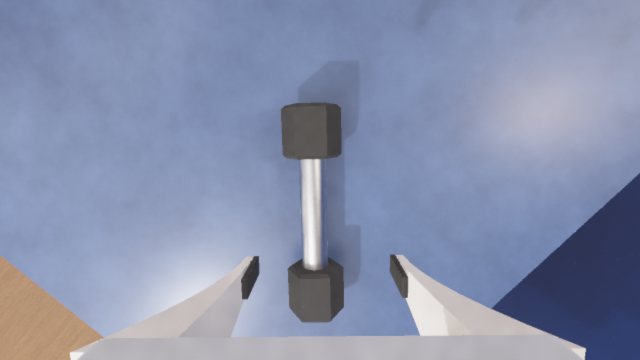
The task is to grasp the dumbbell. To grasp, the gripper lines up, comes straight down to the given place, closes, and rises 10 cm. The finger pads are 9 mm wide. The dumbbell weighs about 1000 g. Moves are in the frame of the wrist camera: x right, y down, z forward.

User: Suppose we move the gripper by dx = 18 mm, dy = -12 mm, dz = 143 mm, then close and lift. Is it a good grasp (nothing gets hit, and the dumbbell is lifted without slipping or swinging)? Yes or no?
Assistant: No

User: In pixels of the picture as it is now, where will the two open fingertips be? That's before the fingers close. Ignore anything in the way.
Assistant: (308, 211) and (375, 210)

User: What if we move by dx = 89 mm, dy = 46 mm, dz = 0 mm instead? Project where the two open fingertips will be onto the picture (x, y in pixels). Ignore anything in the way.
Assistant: (443, 358) and (574, 357)

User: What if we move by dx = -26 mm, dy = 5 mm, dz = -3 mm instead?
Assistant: (204, 275) and (336, 274)

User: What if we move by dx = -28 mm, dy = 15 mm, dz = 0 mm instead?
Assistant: (201, 295) and (331, 294)

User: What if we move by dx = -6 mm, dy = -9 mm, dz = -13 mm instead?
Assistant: (239, 252) and (381, 250)
